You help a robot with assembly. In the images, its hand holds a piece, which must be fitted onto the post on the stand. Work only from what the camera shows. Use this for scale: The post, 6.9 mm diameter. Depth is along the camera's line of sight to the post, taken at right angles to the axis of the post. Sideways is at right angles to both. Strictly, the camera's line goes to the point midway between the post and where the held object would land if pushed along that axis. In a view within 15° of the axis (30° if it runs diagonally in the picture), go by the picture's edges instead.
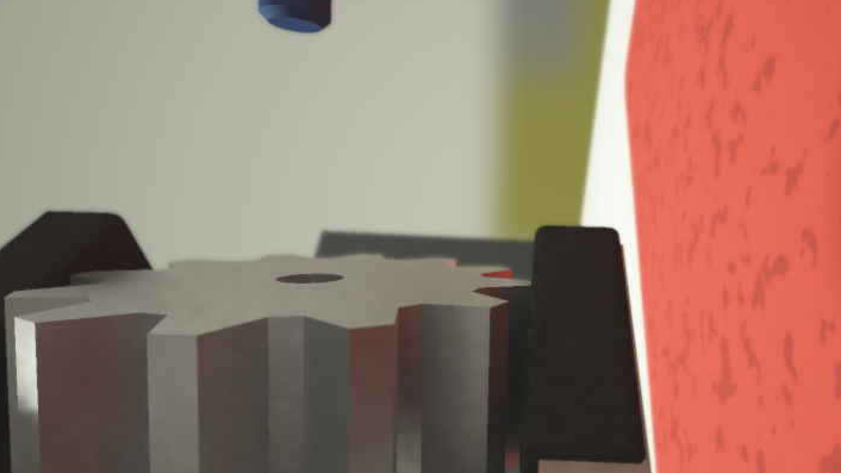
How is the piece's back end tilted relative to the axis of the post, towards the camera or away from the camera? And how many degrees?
away, 0.6°
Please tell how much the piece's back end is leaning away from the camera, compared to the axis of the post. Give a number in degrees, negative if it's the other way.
0.6
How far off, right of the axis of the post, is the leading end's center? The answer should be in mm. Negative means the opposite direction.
2.1
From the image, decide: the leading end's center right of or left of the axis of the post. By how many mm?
right, 2.1 mm
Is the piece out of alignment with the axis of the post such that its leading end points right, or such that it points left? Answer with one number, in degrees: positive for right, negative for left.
-1.4
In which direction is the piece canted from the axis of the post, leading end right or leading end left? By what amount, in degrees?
left, 1.4°
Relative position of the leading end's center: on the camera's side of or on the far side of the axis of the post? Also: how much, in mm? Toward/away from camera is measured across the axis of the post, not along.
far side, 5.0 mm
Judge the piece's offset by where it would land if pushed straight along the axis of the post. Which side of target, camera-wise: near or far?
Far.
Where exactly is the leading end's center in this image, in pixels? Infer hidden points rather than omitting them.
(310, 278)
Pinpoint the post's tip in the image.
(295, 25)
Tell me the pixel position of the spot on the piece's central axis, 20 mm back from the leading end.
(310, 447)
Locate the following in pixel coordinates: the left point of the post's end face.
(267, 21)
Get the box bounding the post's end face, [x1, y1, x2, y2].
[267, 16, 322, 33]
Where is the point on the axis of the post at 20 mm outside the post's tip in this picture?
(291, 221)
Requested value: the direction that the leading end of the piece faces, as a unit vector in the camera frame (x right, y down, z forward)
[0.03, -1.00, -0.07]
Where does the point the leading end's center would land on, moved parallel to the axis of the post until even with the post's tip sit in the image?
(316, 41)
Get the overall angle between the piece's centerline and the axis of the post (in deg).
1.5°
